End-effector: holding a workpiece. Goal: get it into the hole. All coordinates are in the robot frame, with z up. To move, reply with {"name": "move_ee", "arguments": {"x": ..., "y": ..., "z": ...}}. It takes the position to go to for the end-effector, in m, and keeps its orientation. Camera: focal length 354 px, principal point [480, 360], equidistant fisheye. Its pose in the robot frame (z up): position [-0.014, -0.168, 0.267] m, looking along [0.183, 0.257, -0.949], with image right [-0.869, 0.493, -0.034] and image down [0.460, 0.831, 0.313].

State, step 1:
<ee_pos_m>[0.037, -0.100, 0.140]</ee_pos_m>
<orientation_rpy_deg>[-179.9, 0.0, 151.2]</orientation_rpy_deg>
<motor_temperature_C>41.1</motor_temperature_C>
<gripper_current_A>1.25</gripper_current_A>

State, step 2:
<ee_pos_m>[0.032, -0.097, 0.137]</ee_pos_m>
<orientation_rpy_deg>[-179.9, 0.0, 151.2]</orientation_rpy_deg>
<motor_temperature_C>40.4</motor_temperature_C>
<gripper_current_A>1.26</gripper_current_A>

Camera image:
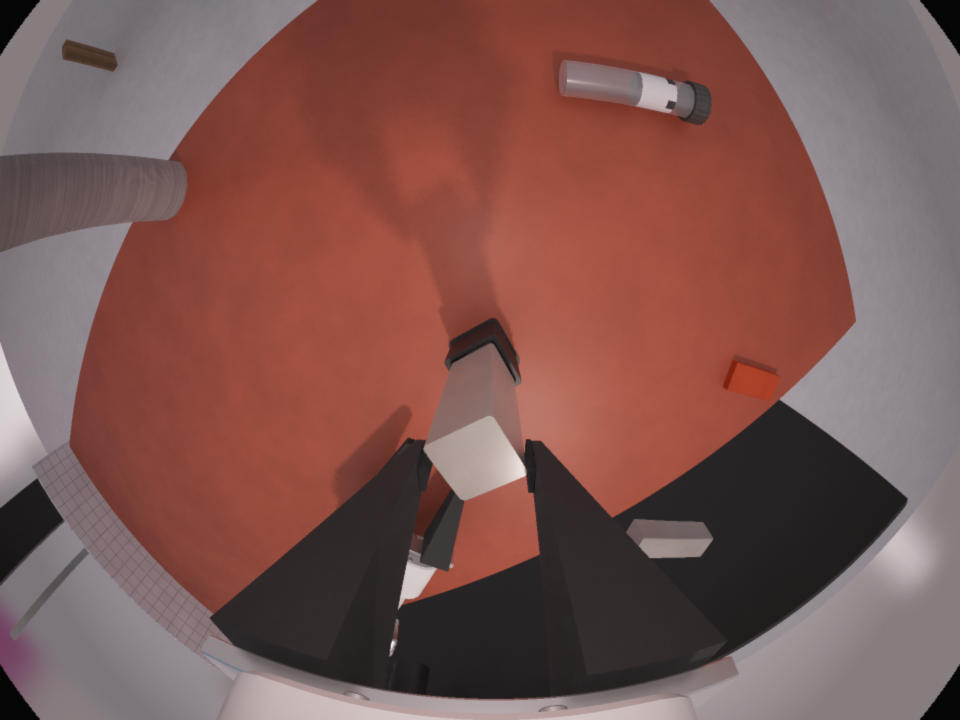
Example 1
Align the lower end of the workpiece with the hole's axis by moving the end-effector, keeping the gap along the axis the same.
{"name": "move_ee", "arguments": {"x": 0.032, "y": -0.097, "z": 0.137}}
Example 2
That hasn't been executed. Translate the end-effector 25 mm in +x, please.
{"name": "move_ee", "arguments": {"x": 0.057, "y": -0.097, "z": 0.137}}
